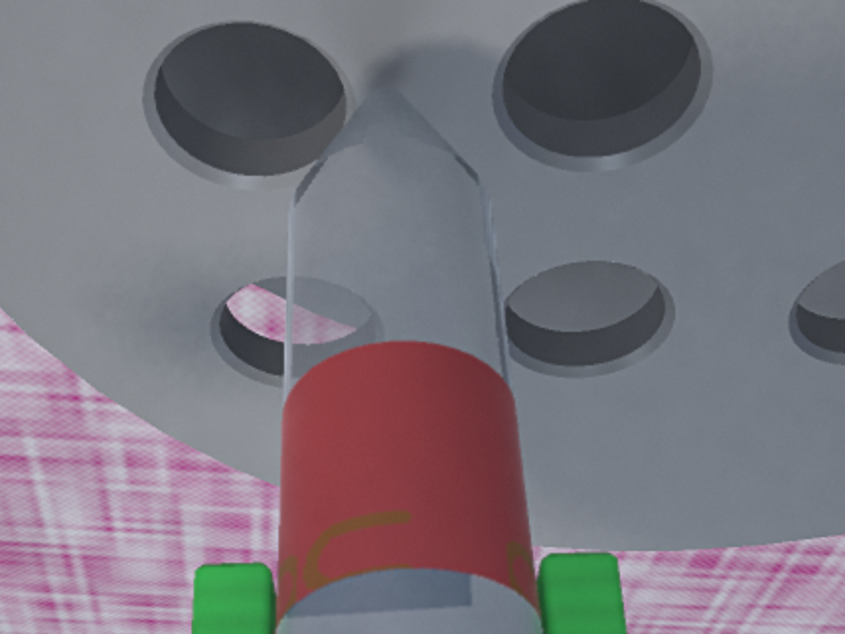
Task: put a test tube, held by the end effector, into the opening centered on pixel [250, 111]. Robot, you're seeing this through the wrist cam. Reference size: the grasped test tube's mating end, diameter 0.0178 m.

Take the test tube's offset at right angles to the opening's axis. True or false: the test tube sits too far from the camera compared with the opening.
False

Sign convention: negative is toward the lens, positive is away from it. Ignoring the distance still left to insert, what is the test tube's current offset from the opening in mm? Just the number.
-3.6

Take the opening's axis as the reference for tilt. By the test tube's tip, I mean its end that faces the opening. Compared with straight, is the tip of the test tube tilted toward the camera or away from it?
The tip is tilted 4° away from the camera.

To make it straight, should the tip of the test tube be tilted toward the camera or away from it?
The tip should be tilted 4° toward the camera.

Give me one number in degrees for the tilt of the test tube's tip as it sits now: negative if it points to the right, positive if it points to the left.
+2°

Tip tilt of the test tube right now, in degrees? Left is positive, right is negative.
+2°

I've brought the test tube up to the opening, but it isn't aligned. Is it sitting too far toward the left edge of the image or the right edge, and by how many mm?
The right edge, 12.9 mm

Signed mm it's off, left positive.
-12.9 mm
